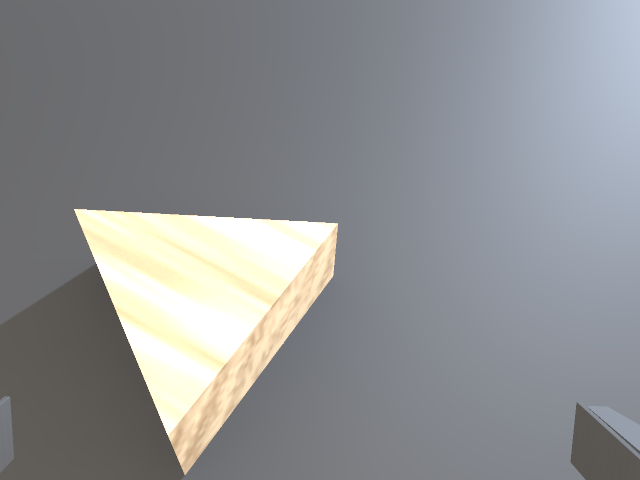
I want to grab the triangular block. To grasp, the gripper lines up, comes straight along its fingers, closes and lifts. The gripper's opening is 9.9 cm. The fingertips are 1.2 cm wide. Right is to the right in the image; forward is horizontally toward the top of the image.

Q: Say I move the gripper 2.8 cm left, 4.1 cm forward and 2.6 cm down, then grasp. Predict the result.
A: It slips out of the fingers as they lift.

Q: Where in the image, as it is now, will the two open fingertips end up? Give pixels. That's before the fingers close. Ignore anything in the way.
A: (0, 310) and (383, 316)

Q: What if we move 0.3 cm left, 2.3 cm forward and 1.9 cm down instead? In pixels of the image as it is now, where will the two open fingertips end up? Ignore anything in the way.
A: (65, 363) and (497, 369)
